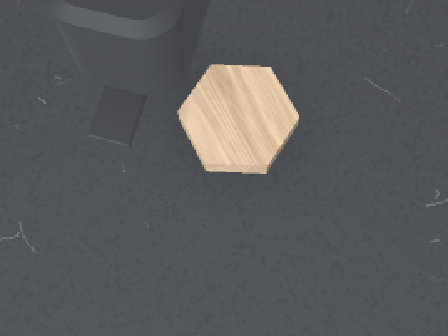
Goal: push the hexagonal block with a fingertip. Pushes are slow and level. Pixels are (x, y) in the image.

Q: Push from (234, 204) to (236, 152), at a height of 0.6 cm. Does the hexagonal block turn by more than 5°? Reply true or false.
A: false
